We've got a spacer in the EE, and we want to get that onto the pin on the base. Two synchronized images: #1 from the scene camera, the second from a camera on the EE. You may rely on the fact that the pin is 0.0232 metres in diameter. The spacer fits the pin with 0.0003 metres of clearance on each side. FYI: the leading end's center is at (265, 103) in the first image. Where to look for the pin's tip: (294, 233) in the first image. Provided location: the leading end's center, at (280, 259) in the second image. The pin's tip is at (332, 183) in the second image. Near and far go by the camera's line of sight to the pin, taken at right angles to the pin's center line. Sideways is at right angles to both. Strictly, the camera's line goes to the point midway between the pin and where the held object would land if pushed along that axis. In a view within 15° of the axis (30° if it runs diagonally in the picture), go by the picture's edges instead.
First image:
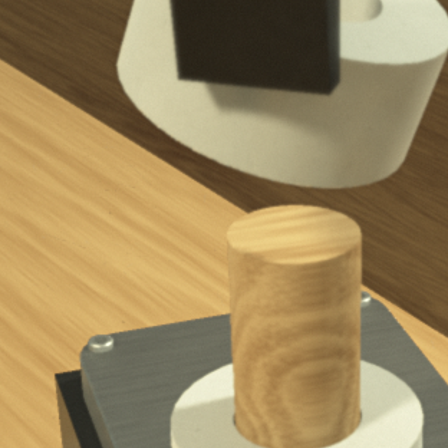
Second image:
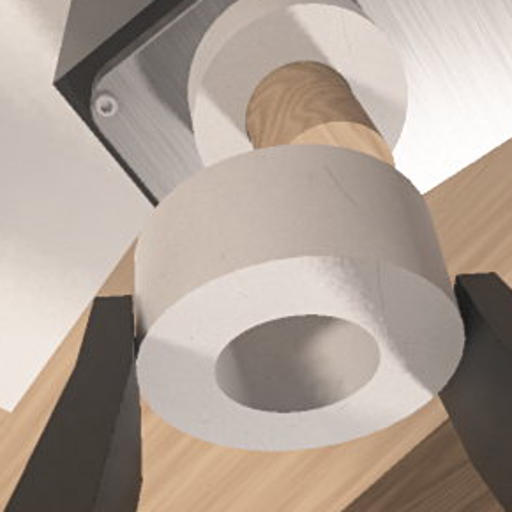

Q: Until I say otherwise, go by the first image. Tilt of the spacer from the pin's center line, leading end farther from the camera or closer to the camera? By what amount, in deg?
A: Farther, 7 deg

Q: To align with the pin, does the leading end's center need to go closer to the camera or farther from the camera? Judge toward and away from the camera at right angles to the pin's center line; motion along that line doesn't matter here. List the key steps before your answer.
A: The first image: leading end at (265, 103), pin at (294, 233)
The second image: leading end at (280, 259), pin at (332, 183)
Let g be the gap along the axis, d the offset away from the first image's camera, and s the offset to the right in the first image
s ≈ -4.1 mm
In the first image it looks 20.3 mm out along the axis: 0.9 g + 0.44 d = 20.3
In the second image it looks -12.0 mm across the axis (right is positive): 0.99 d - 0.15 s = -12.0
Solving: g = 28.8 mm, d = -12.7 mm
=> Farther

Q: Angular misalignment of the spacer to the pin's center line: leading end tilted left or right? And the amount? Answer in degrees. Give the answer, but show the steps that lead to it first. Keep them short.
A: Leading end at (265, 103)
10 mm back along its center line: (284, 48)
If it were straight, that would be at (263, 42)
The difference has a component of 20.7 px right
At about 6.59 px/mm, that's 20.7 / 6.59 = 3.1 mm
Its rear end leans asin(3.1 / 10) = 18° that way, so its leading end points left
=> Left, 18 deg
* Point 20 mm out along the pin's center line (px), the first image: (291, 125)
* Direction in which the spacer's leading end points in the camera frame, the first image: [-0.36, 0.79, 0.50]
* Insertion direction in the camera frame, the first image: [-0.04, 0.88, 0.47]
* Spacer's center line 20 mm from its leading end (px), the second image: (295, 359)
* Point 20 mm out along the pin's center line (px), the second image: (354, 230)
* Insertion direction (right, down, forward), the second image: [0.01, -0.57, 0.82]
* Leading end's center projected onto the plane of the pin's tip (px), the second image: (258, 187)
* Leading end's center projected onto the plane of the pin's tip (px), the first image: (270, 267)

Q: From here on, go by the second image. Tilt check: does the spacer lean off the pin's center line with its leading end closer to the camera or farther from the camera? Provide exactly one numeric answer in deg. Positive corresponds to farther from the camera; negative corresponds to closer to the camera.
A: -18

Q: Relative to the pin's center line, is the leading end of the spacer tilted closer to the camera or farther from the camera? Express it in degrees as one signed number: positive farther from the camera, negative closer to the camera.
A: -18
